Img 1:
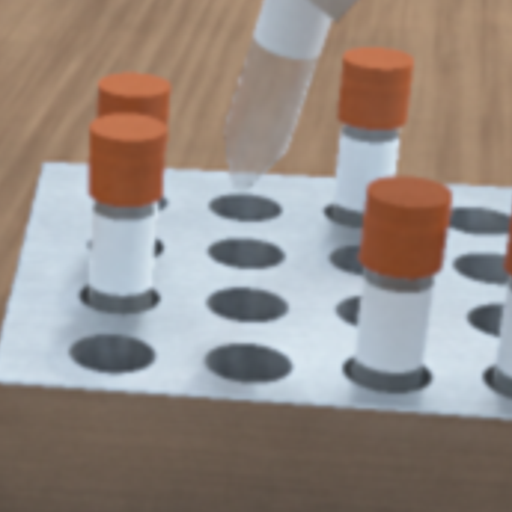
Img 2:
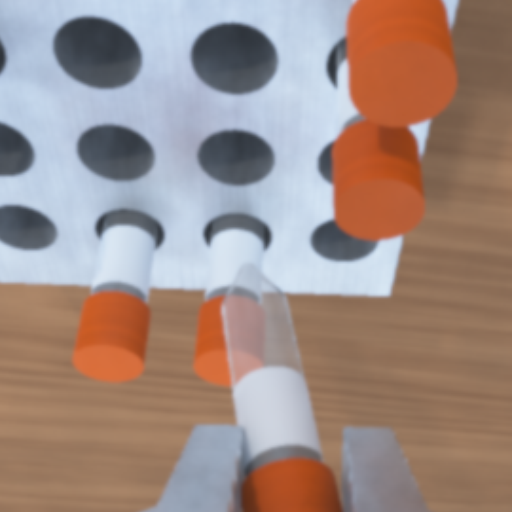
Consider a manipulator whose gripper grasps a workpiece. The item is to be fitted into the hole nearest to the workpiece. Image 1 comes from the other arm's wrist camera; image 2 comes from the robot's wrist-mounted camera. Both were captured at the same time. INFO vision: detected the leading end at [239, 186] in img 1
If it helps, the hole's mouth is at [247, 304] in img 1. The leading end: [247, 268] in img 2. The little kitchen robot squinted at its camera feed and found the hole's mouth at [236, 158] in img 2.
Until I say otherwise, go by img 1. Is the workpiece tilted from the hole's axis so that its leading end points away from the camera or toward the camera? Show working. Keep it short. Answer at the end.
If it were straight, the workpiece would be seen about 68° from end-on
It's seen about 60° from end-on
Its tail end leans 68 - 60 = 8° toward the camera, so its leading end points away from the camera
=> away
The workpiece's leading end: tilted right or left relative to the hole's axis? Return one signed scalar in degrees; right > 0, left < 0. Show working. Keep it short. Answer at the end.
Leading end at [239, 186]
30 mm back along its center line: [288, 37]
If it were straight, that would be at [253, 21]
The difference has a component of 36.5 px right
At about 6.12 px/mm, that's 36.5 / 6.12 = 6.0 mm
Its tail end leans asin(6.0 / 30) = 12° that way, so its leading end points left
=> -12
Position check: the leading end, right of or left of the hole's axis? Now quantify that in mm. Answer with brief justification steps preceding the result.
Leading end at [239, 186], hole at [247, 304]
Gap along the axis ≈ 24.3 mm
Pushed straight in, it lands at [229, 311]
Its miss has a component of 16.9 px left
Scale that way ≈ 5.62 px/mm
Offset = 16.9 / 5.62 = 3.0 mm
=> left, 3.0 mm
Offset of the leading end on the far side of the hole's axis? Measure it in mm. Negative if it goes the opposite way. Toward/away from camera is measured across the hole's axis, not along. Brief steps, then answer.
Img 1: leading end at [239, 186], hole at [247, 304]
Img 2: leading end at [247, 268], hole at [236, 158]
Let g be the gap along the axis, d the offset away from img 1's camera, and s the offset to the right in img 1
s ≈ -3.0 mm
In img 1 it looks 20.5 mm out along the axis: 0.9 g + 0.43 d = 20.5
In img 2 it looks 3.4 mm across the axis (right is positive): -1.0 d - 0.03 s = 3.4
Solving: g = 24.4 mm, d = -3.3 mm
=> -3.3
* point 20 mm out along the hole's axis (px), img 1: [256, 203]
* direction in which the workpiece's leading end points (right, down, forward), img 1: [-0.17, 0.79, 0.59]
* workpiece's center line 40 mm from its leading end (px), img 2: [280, 448]
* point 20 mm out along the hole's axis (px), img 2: [230, 238]
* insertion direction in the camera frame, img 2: [0.02, -0.82, 0.58]
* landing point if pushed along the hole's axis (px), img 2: [253, 170]
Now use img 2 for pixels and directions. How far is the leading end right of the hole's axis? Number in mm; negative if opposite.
3.4
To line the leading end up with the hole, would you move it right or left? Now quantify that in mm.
left, 3.4 mm
